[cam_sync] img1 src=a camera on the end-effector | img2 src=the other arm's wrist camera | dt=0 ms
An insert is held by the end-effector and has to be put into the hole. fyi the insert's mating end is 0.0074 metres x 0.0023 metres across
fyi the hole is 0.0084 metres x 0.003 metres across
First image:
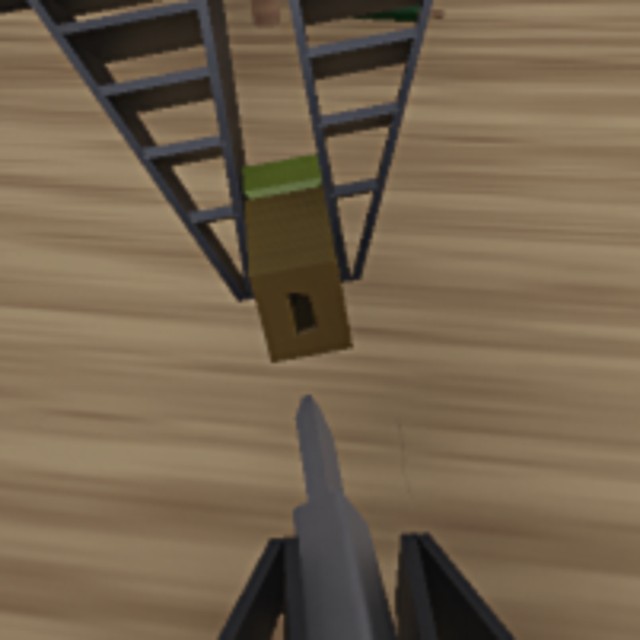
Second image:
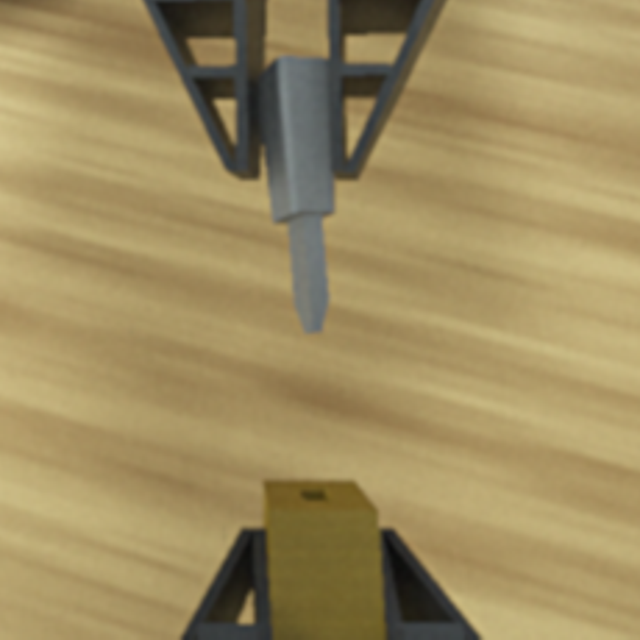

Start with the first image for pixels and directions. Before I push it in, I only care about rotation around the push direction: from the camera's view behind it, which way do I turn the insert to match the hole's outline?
Clockwise

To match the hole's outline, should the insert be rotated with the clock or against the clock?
with

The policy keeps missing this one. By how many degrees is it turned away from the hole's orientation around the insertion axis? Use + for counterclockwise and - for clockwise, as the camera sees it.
15°

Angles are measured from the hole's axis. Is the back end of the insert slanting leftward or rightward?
It slants rightward.

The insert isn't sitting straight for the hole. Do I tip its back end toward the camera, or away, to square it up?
Toward

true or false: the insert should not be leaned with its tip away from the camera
false

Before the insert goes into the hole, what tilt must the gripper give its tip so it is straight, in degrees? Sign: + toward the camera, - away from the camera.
-4°

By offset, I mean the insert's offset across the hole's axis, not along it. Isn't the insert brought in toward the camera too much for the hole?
Yes

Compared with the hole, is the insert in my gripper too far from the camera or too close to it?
It's too close to the camera.

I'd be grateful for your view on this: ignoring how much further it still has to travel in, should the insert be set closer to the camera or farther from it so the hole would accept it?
farther
